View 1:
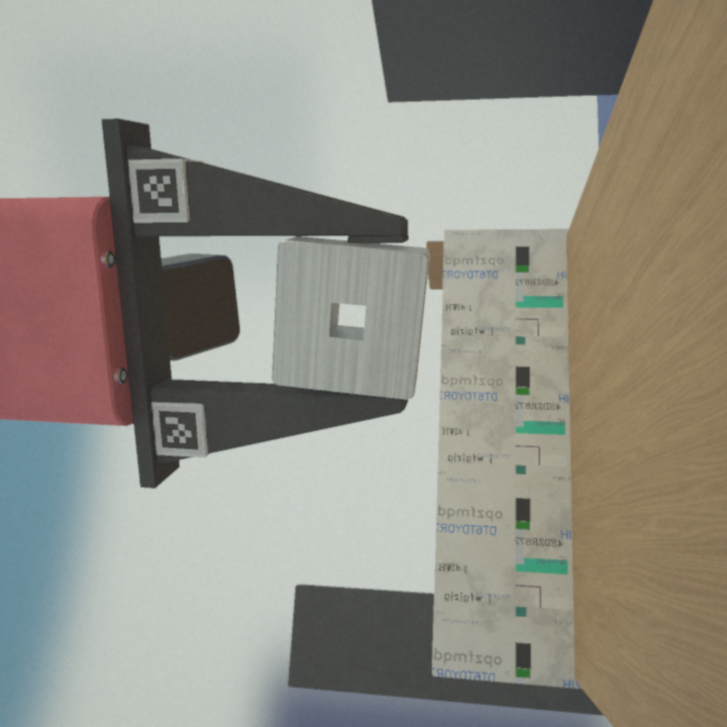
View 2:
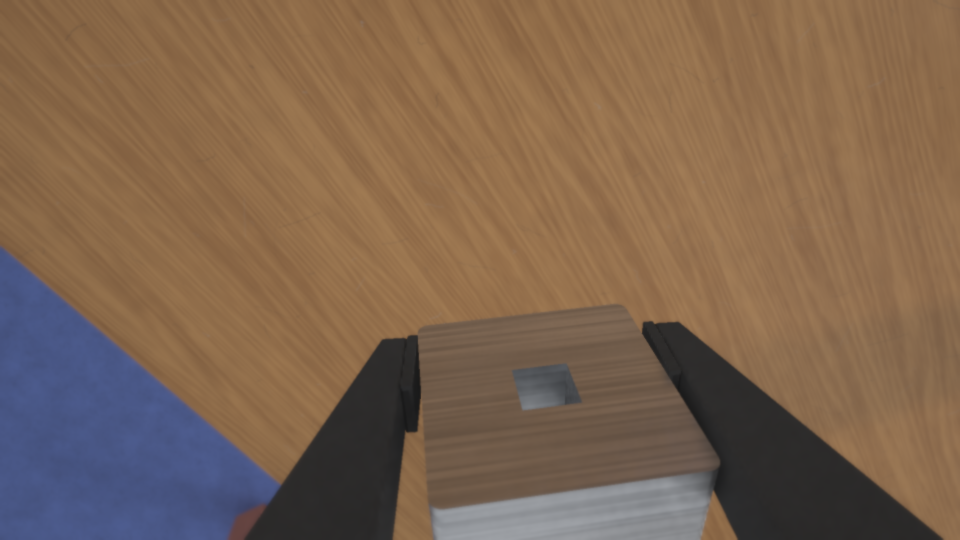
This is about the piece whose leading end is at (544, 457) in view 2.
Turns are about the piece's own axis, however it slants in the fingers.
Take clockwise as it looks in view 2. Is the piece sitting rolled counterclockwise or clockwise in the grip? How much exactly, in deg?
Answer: 5° counterclockwise
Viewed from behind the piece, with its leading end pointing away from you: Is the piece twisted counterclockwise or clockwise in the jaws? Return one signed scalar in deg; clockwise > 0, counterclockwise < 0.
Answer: -5
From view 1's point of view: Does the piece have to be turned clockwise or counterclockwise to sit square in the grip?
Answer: Counterclockwise
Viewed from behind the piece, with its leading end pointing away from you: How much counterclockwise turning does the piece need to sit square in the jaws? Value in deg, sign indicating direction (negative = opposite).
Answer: -5
